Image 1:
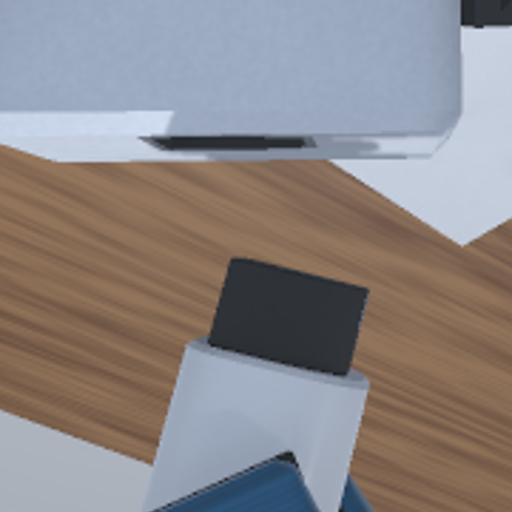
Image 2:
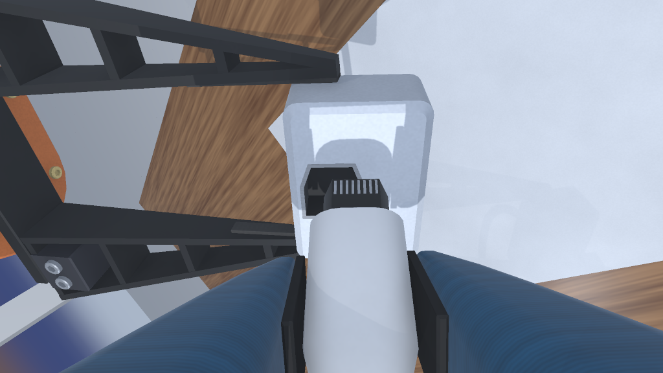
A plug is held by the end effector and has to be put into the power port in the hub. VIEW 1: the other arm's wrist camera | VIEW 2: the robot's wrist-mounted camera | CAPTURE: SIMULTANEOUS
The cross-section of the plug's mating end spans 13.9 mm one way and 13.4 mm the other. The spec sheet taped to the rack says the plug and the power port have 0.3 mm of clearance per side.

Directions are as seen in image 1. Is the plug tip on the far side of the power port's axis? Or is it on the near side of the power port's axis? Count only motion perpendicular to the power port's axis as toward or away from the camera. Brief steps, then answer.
Image 1: leading end at x=304, y=273, power port at x=232, y=143
Image 2: leading end at x=355, y=200, power port at x=332, y=192
Let g be the gap along the axis, d the offset away from image 1's camera, and s the offset to the right in image 1
s ≈ 7.5 mm
In image 1 it looks 13.3 mm out along the axis: 1.0 g + 0.09 d = 13.3
In image 2 it looks 5.0 mm across the axis (right is positive): 1.0 d + 0.02 s = 5.0
Solving: g = 12.9 mm, d = 4.8 mm
Answer: far side
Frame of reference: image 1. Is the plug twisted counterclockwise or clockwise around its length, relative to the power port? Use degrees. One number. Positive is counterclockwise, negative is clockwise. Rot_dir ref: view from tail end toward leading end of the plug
1
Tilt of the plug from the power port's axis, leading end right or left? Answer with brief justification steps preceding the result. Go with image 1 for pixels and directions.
Leading end at x=304, y=273
10 mm back along its center line: x=278, y=371
If it were straight, that would be at x=302, y=373
The difference has a component of 24.4 px left
At about 9.91 px/mm, that's 24.4 / 9.91 = 2.5 mm
Its tail end leans asin(2.5 / 10) = 14° that way, so its leading end points right
Answer: right
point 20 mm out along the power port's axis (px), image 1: x=227, y=348
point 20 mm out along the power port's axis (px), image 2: x=330, y=248
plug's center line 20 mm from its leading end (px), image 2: x=358, y=286
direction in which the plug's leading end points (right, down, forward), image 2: [0.02, -0.75, 0.66]
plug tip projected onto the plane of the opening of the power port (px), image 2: x=354, y=167
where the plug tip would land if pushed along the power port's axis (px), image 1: x=305, y=147
